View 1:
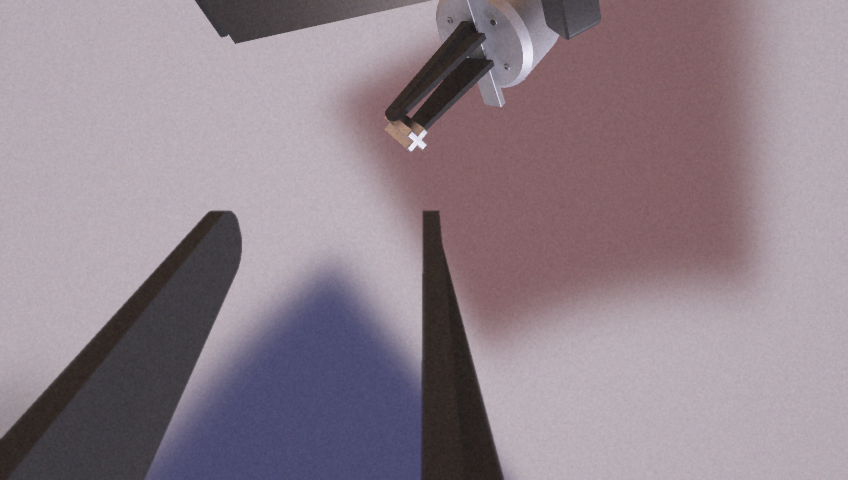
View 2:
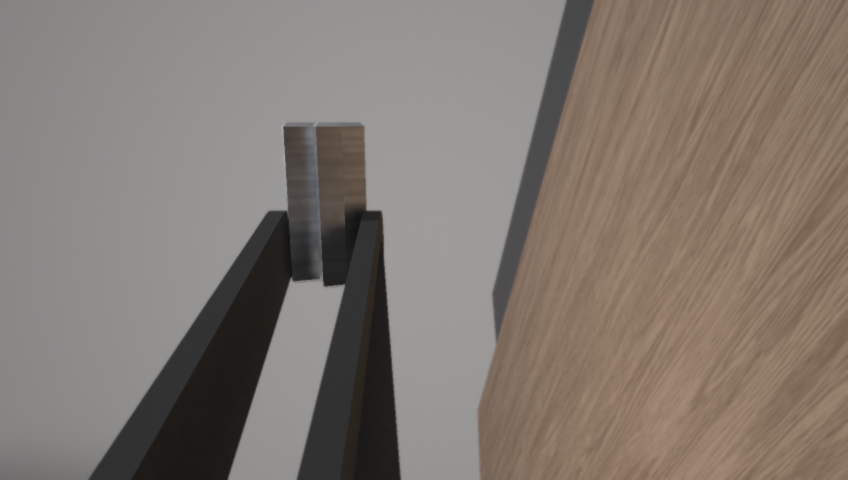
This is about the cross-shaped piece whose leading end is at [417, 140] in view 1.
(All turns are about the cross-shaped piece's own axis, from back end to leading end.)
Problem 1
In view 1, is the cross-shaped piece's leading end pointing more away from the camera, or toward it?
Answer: Toward
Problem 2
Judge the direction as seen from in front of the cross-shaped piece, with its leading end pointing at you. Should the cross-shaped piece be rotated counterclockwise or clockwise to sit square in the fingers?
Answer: Clockwise
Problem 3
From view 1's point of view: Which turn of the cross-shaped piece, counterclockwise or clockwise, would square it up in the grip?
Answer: Clockwise
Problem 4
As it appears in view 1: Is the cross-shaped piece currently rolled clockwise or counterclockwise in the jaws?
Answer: Counterclockwise
